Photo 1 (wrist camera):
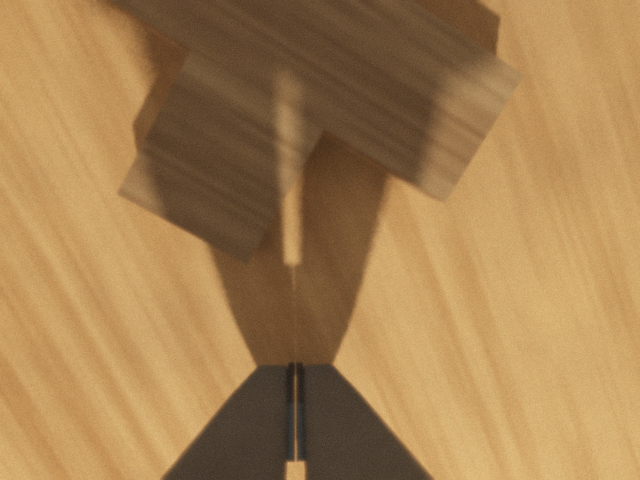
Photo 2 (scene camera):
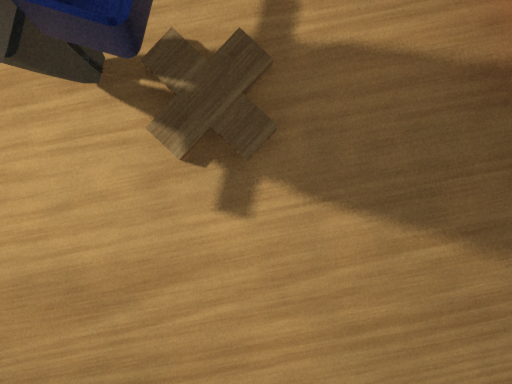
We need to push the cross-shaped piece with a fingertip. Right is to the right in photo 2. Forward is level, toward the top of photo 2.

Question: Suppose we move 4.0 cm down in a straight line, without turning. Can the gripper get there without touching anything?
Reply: No.
